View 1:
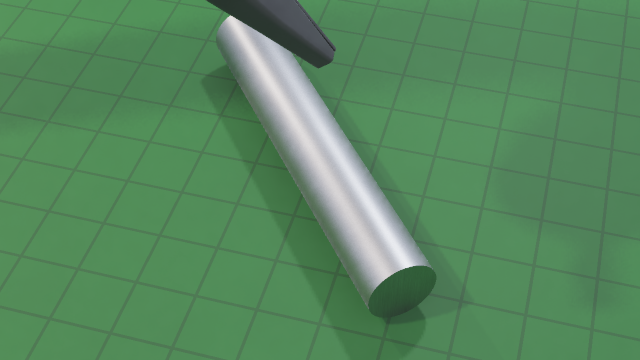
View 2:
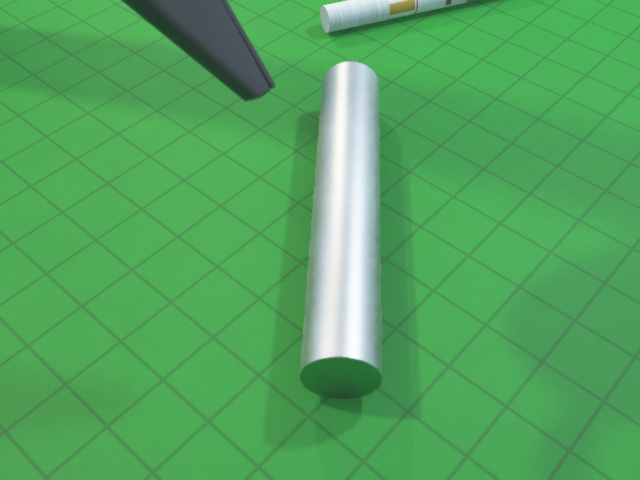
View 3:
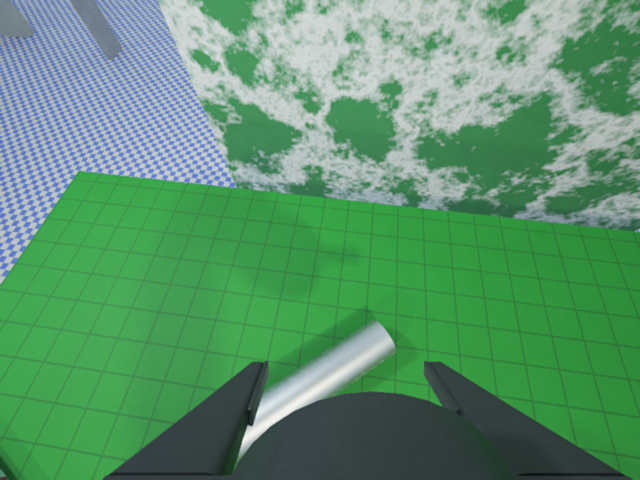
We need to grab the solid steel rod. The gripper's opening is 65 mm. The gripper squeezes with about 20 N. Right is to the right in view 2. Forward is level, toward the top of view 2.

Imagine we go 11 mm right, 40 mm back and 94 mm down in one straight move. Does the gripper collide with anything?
No
